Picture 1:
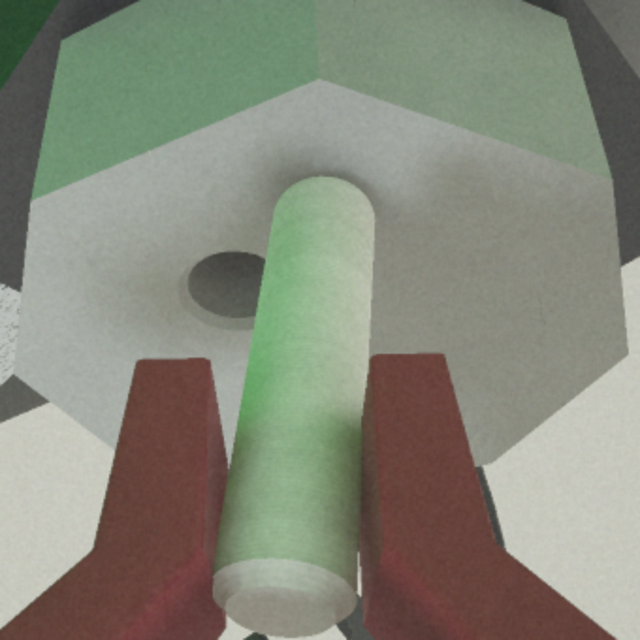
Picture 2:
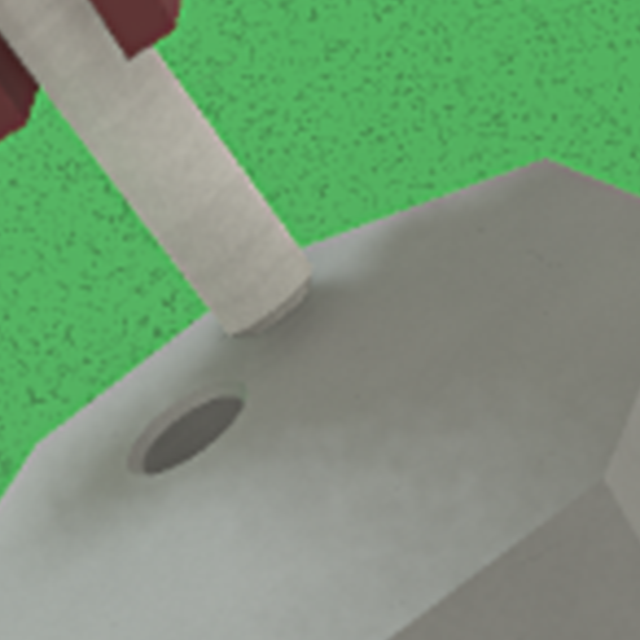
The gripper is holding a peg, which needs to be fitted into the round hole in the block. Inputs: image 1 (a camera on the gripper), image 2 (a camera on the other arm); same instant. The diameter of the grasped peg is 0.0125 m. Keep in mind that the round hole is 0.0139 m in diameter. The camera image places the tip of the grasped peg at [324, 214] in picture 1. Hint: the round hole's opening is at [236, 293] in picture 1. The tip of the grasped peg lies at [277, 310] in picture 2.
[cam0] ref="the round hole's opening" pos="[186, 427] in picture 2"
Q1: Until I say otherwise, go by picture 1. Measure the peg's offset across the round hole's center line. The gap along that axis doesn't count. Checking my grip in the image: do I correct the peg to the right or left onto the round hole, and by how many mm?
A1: Left, 12 mm
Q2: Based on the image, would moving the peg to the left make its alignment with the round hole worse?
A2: No
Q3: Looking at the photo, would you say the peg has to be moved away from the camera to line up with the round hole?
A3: Yes
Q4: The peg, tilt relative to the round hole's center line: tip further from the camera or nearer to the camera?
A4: further
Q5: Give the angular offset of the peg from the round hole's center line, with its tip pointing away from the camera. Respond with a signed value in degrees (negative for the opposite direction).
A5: +8.4
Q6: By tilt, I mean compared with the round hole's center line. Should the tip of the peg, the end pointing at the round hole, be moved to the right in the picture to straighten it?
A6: No
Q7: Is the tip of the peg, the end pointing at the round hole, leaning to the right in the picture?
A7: Yes
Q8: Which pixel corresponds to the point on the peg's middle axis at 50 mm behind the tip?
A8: [286, 563]
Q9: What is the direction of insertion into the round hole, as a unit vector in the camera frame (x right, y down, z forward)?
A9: [-0.01, -0.89, 0.45]
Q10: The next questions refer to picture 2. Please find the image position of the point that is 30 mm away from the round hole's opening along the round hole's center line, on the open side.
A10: [37, 215]
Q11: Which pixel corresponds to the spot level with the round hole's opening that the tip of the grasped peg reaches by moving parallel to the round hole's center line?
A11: [281, 317]
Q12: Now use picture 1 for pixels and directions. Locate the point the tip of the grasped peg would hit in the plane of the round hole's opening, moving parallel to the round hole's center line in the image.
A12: [324, 209]
